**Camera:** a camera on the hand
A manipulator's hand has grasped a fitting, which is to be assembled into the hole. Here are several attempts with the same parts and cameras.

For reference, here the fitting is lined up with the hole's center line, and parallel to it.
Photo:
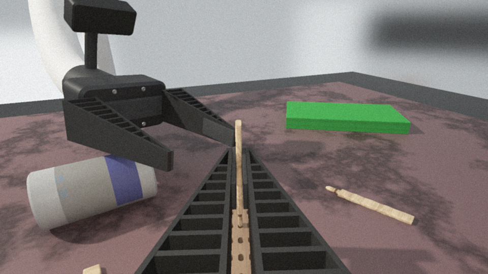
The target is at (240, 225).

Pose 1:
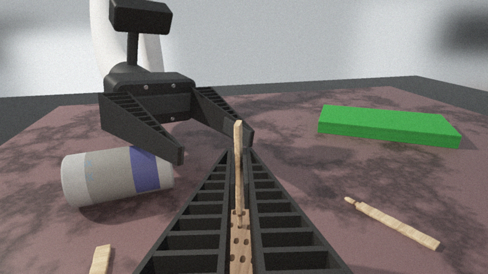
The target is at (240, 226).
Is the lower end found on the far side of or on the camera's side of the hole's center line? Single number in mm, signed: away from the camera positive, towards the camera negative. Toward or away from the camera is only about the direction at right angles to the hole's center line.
0.1
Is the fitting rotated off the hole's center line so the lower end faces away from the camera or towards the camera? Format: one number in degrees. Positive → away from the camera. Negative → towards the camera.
0

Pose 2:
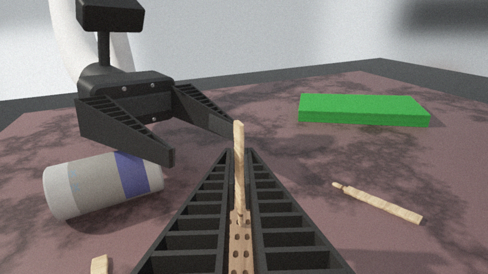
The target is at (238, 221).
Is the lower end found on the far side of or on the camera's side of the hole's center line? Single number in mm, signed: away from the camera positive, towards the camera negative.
-4.0
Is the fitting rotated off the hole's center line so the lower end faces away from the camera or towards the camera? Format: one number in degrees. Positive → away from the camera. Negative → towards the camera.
-2

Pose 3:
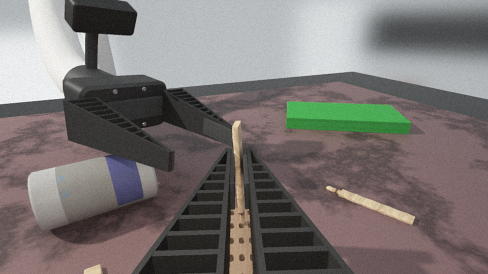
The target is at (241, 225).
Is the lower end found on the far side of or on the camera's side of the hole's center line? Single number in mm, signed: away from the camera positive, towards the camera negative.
2.6
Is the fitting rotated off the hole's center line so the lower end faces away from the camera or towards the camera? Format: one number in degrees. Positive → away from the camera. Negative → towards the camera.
3

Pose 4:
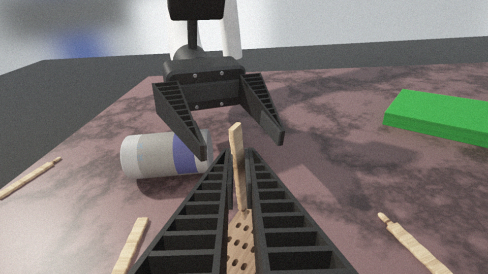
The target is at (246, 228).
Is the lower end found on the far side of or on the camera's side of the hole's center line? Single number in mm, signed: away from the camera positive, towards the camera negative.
0.2
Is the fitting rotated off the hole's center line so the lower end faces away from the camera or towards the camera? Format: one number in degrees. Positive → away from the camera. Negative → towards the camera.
0
